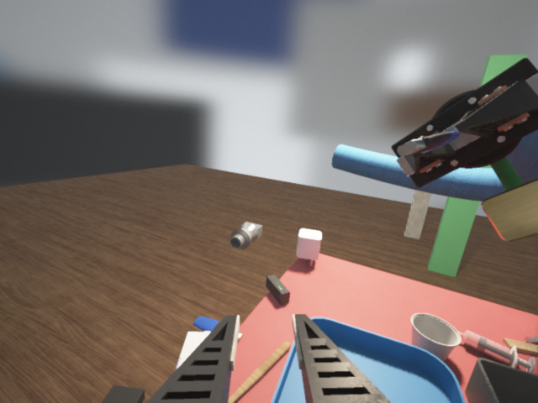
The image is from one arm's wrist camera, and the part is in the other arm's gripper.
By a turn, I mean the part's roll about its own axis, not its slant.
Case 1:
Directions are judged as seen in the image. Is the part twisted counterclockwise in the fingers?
No
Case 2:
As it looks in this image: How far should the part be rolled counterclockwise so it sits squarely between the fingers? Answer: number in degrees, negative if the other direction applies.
7
